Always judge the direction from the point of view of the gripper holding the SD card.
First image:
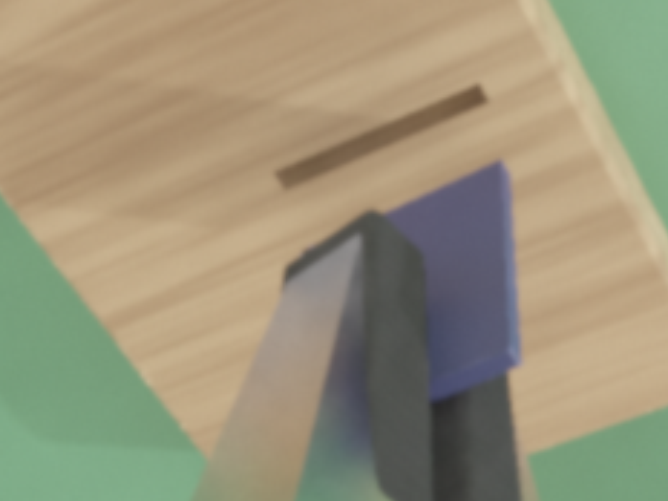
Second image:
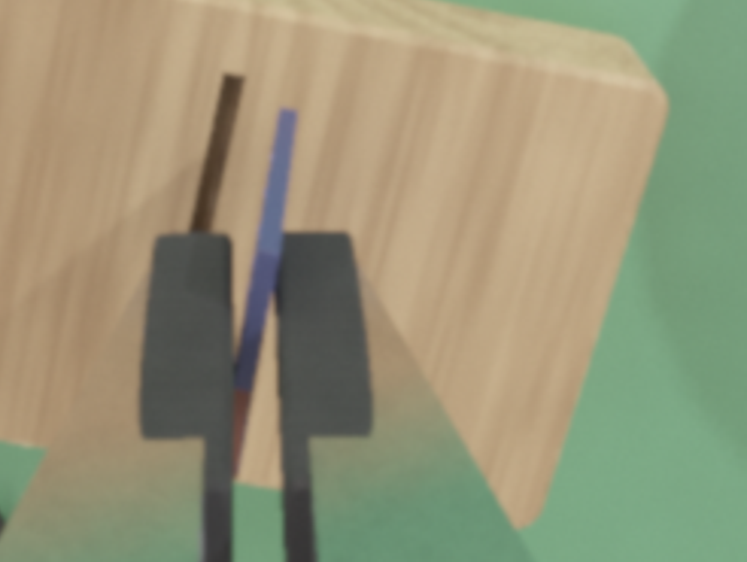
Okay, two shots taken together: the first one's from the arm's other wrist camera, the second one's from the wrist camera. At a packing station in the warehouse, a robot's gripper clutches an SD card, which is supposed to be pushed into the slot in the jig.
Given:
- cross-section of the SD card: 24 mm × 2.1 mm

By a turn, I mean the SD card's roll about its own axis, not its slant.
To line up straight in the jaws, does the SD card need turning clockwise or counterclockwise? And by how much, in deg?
counterclockwise, 10 degrees
